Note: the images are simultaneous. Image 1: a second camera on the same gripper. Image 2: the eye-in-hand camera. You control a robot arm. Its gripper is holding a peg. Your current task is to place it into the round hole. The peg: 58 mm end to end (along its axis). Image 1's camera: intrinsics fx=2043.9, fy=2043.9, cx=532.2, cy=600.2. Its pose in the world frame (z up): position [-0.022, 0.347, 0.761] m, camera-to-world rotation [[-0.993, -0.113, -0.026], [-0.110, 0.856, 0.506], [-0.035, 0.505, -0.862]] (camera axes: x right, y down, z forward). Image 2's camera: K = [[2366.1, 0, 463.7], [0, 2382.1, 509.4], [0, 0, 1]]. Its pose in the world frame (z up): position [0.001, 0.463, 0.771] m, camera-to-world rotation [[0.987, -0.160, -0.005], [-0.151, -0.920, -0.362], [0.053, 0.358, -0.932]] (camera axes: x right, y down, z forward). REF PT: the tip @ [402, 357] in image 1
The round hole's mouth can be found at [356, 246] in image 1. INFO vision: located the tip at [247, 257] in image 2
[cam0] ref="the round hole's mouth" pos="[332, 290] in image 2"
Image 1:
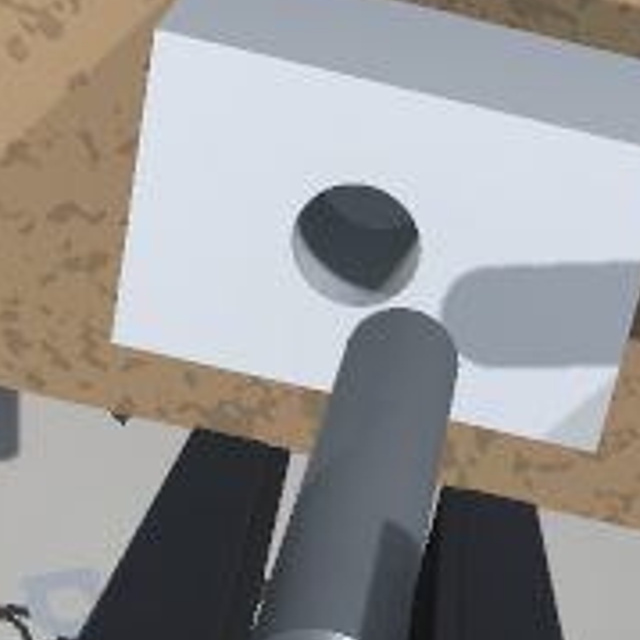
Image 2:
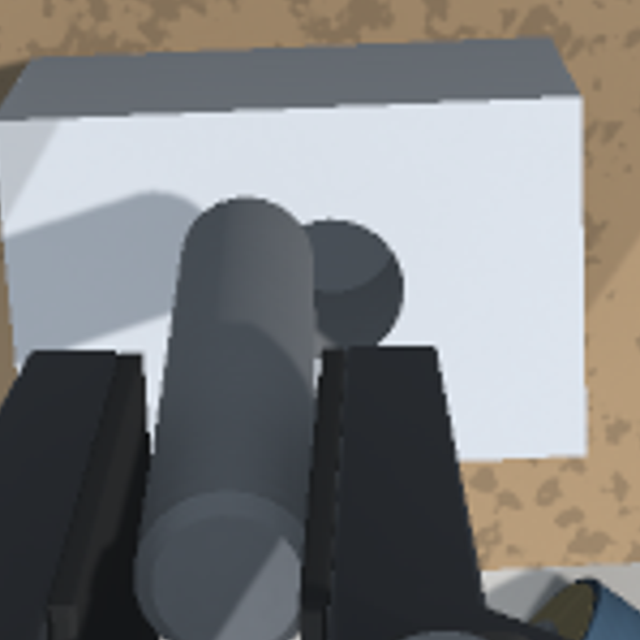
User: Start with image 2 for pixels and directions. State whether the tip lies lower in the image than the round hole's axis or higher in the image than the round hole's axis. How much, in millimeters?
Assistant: higher, 5.1 mm
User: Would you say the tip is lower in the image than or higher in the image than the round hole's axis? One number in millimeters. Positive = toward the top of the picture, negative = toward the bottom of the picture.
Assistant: 5.1
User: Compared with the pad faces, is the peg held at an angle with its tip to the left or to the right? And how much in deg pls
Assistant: left, 3°
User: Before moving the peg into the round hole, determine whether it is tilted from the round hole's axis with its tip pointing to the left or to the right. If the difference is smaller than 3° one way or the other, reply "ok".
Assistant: ok
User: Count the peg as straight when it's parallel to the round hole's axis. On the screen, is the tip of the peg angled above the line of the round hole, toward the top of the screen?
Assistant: Yes
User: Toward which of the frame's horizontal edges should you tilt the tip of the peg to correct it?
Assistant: Toward the bottom edge
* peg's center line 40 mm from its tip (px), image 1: [347, 573]
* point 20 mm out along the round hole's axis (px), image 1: [328, 336]
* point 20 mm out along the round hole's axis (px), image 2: [332, 367]
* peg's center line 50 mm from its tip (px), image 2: [231, 527]
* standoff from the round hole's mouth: 9.1 mm
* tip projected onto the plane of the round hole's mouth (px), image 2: [251, 227]
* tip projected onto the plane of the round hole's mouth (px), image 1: [411, 316]
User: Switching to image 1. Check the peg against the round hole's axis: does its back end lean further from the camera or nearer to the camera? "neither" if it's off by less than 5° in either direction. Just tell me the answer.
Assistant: neither
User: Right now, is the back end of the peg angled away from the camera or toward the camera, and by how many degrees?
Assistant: Toward the camera, 2 degrees
